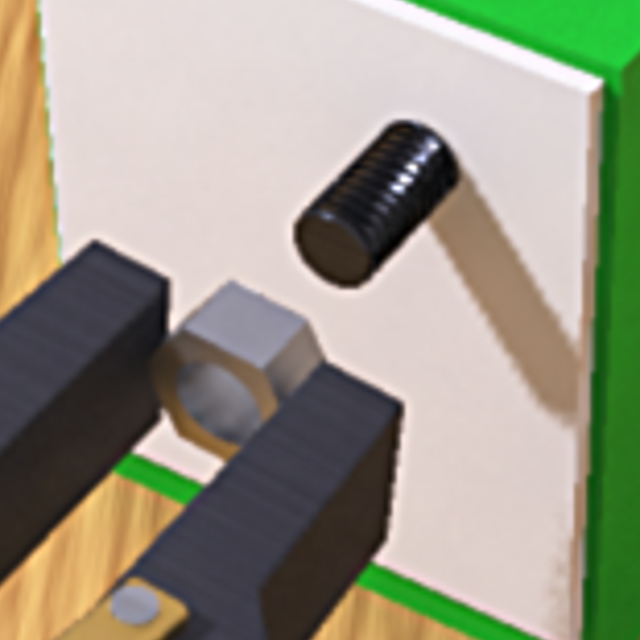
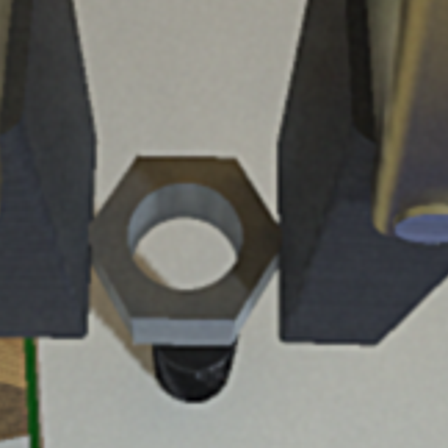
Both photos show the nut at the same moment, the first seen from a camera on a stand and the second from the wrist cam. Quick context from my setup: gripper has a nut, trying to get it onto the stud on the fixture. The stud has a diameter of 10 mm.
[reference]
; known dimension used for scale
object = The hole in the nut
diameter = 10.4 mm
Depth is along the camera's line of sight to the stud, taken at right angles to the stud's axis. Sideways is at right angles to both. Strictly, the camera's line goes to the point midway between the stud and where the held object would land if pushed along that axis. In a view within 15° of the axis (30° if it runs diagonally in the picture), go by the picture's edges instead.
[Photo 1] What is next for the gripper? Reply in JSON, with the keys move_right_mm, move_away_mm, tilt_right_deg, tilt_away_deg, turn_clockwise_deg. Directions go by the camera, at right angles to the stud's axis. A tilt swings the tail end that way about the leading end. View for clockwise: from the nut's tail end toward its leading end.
{"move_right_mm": -2.3, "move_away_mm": -1.9, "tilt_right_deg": 0, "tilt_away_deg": 0, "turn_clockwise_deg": 0}
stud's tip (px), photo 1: (330, 252)
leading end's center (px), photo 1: (266, 352)
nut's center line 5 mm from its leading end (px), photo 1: (238, 382)
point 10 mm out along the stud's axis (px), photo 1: (275, 309)
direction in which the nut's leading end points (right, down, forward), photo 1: [0.56, -0.63, 0.53]
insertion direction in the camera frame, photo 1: [0.56, -0.63, 0.54]
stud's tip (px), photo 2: (195, 329)
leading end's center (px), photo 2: (184, 267)
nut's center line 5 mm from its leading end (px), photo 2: (184, 248)
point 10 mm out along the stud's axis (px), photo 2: (196, 302)
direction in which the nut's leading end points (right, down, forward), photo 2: [0.01, 0.18, 0.98]
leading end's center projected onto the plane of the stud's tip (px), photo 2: (183, 306)
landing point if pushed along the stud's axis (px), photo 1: (339, 276)
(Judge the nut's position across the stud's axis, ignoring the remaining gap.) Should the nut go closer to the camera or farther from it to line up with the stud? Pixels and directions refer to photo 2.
Closer
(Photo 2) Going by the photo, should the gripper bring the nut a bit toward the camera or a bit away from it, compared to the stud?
A bit toward the camera, 2.6 mm.
